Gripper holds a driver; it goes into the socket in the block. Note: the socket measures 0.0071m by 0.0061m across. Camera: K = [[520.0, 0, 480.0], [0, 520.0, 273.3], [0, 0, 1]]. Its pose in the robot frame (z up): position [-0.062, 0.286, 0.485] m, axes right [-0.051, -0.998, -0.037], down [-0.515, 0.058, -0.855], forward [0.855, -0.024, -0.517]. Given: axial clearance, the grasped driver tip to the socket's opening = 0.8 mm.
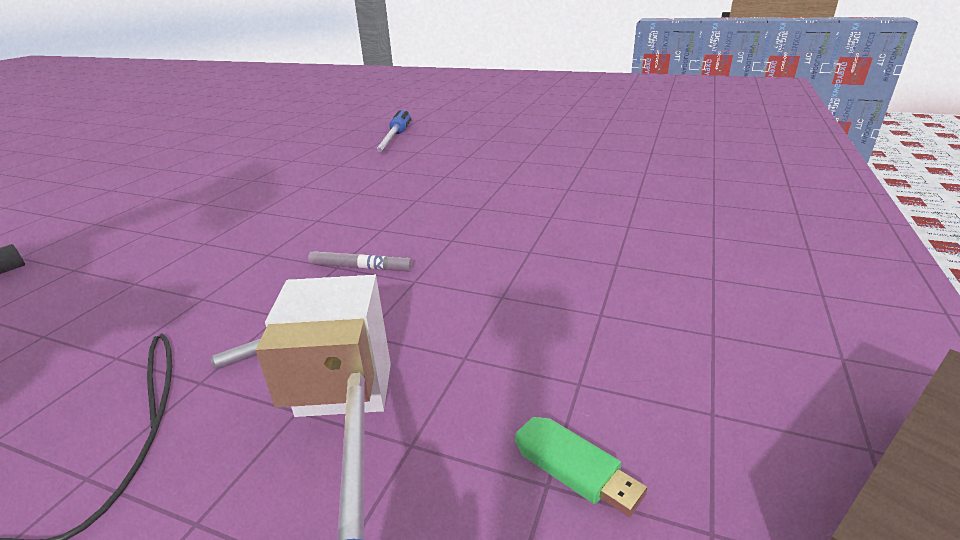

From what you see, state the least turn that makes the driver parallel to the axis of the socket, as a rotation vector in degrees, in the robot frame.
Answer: [0, -11, -9]

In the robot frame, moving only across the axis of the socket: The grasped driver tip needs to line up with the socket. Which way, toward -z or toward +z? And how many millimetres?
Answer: +z, 7 mm

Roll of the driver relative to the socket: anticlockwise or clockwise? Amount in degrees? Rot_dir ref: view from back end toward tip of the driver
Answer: Clockwise, 4°

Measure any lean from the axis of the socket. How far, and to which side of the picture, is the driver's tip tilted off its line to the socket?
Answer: 5° to the left

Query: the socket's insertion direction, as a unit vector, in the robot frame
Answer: [1.00, 0.00, 0.00]

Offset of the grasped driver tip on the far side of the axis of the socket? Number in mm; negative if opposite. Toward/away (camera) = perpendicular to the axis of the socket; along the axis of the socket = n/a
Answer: +4

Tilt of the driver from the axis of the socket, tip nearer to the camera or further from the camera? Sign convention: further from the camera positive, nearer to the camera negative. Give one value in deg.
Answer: +14

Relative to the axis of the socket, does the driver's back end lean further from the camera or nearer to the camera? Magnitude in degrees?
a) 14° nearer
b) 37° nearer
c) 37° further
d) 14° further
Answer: a

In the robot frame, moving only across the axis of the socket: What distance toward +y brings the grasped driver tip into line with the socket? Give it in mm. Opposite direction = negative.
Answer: +7

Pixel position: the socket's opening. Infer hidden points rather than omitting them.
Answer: [333, 363]

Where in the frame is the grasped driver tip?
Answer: [356, 378]

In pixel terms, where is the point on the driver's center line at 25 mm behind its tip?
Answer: [354, 417]

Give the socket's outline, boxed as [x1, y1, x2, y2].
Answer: [324, 356, 342, 369]

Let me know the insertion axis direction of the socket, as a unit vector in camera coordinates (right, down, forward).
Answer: [-0.05, -0.52, 0.86]

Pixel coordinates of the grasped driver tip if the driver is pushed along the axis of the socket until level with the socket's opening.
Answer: [356, 377]
